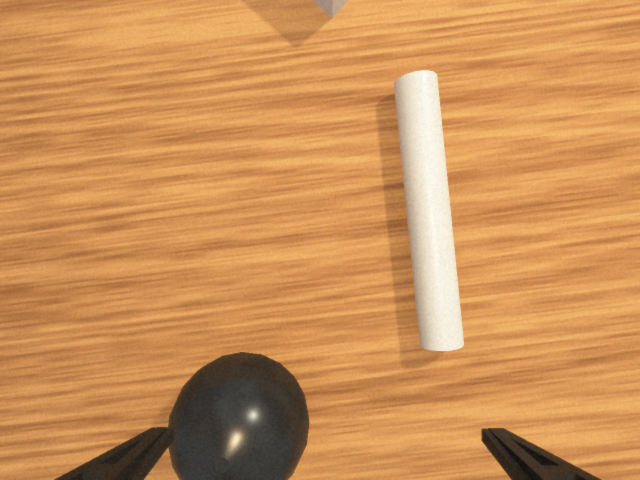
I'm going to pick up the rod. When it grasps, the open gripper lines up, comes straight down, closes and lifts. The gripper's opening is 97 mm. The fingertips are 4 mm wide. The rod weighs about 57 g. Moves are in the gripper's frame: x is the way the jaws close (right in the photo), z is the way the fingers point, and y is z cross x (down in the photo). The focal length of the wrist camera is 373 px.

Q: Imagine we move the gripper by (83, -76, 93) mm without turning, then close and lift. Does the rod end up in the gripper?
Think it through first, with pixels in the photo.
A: Open fingertips: (385, 212) and (559, 211)
Their height above the table: 8 mm
Way in: clear.
The fingers overlap it by 16 mm from their tips.
Width at the pads: 23 mm
Once gripped, the pads press on it head-on.
Weight: about 57 g
Center of mass: (428, 212), 0 mm horizontally from the middle of where it's gripped
The pads can hold that.
Answer: Yes.

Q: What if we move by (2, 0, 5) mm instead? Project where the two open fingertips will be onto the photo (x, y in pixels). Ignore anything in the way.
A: (187, 425) and (480, 425)

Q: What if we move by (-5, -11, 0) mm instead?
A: (159, 400) and (465, 400)

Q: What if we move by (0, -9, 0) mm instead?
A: (174, 405) and (480, 406)

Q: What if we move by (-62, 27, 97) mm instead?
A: (136, 391) and (303, 391)

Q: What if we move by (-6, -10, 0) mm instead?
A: (155, 402) and (461, 403)

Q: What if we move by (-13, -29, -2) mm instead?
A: (130, 346) and (442, 345)

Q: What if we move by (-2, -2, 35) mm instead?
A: (203, 384) and (440, 384)
